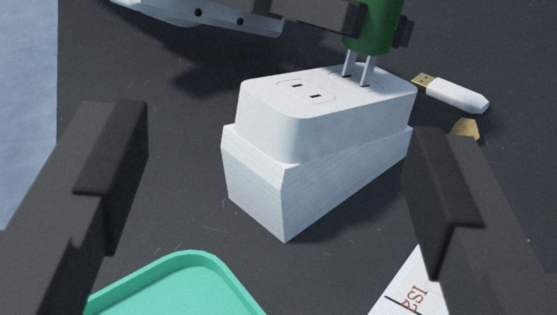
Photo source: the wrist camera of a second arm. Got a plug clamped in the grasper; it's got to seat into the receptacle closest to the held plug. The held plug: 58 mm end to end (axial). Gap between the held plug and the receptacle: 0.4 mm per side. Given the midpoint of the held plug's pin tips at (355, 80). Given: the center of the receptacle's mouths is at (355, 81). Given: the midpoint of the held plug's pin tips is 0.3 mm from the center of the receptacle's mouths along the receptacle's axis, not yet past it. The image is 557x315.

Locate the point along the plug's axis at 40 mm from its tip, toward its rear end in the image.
(376, 4)

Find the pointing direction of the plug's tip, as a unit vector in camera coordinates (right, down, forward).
[-0.19, 0.85, 0.49]

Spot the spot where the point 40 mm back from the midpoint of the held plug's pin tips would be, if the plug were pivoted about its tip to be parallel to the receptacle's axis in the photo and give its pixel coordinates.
(374, 3)

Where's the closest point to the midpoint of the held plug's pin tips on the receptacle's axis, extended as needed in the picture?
(355, 80)

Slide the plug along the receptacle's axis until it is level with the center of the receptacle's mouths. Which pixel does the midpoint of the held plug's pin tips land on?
(355, 80)

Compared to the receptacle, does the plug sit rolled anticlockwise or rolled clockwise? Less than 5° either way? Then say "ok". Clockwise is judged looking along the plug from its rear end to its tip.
ok

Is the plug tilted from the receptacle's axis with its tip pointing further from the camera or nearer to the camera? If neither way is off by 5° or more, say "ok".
ok

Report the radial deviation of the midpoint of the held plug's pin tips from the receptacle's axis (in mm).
0 mm
